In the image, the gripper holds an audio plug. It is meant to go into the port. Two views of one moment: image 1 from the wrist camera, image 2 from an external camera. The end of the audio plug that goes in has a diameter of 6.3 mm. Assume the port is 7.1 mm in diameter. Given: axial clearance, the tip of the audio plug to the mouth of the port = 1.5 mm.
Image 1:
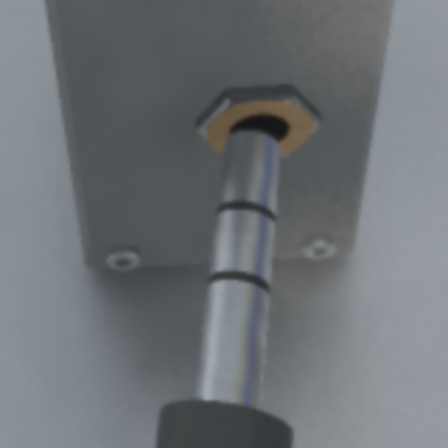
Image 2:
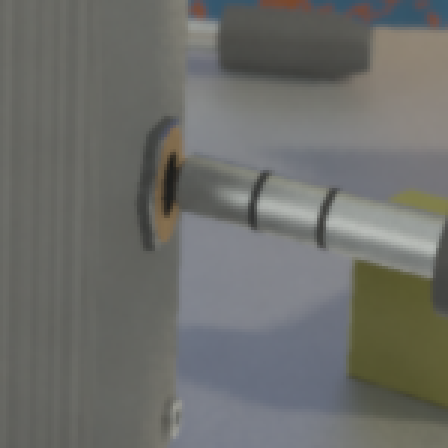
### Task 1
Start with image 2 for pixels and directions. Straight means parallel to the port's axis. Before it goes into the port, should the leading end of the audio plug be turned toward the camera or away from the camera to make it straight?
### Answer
toward
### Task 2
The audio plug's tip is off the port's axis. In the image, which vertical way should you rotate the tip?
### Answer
Down
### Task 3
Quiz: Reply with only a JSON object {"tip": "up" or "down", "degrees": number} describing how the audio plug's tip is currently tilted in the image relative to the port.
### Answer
{"tip": "up", "degrees": 7}
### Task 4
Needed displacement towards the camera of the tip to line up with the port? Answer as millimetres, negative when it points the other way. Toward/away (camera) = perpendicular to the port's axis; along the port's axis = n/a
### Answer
-1.2
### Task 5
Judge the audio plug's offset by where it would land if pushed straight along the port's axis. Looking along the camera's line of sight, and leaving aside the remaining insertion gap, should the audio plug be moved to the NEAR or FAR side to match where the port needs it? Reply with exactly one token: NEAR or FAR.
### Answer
FAR
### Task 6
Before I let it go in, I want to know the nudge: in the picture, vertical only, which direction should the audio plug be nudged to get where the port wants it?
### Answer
Down
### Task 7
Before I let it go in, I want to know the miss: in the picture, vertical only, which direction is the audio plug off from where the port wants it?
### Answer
Up
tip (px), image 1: (253, 137)
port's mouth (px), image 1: (259, 130)
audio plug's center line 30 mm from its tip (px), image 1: (225, 423)
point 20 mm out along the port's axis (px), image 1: (281, 302)
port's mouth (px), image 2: (170, 184)
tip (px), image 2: (181, 180)
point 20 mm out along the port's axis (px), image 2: (357, 206)
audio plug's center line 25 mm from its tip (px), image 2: (406, 238)
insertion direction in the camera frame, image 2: [-0.95, -0.08, 0.31]
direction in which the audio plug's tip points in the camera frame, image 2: [-0.86, -0.19, 0.47]
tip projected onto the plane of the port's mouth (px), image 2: (168, 178)
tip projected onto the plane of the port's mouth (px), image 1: (251, 126)
